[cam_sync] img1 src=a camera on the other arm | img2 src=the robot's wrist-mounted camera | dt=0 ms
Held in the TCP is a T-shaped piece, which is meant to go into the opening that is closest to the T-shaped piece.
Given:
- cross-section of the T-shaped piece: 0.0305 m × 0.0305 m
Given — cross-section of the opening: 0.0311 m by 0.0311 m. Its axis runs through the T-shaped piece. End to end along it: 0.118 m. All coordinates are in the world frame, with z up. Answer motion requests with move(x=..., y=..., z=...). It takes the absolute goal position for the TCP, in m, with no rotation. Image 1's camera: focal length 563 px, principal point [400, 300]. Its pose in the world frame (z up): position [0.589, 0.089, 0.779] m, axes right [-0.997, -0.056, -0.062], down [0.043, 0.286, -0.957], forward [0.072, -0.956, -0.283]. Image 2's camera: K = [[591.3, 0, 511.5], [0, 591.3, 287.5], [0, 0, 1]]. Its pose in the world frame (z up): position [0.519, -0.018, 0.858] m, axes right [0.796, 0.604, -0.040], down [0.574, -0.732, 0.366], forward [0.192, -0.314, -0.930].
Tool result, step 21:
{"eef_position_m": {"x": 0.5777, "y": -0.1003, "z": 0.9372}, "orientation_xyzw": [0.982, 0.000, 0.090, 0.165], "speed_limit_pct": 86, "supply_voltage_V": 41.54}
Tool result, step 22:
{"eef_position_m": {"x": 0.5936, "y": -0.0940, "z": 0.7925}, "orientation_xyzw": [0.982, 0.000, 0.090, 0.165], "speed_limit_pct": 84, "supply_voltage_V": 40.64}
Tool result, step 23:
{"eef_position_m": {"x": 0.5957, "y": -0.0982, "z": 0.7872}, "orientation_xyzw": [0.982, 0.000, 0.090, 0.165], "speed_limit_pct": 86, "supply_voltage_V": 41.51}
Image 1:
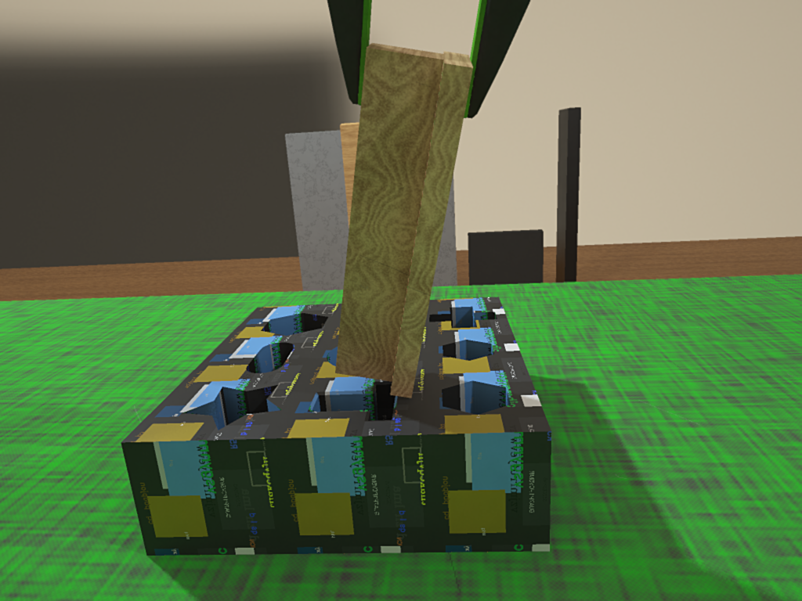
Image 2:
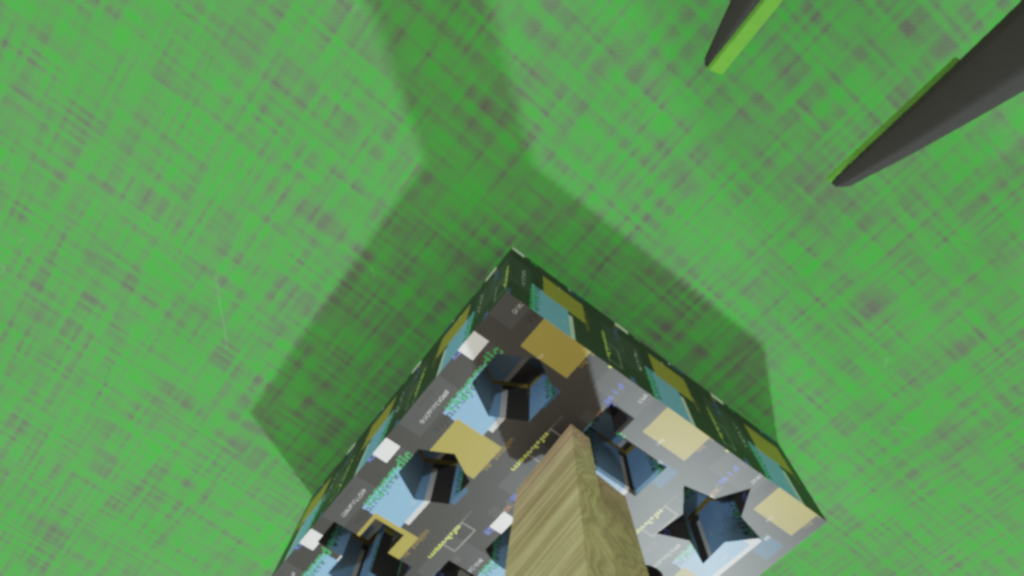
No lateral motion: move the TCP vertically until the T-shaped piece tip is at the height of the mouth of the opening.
move(x=0.5957, y=-0.0982, z=0.7796)

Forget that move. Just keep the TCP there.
move(x=0.5957, y=-0.0982, z=0.7872)

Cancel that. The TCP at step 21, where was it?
{"x": 0.5777, "y": -0.1003, "z": 0.9372}

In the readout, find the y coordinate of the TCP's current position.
-0.0982
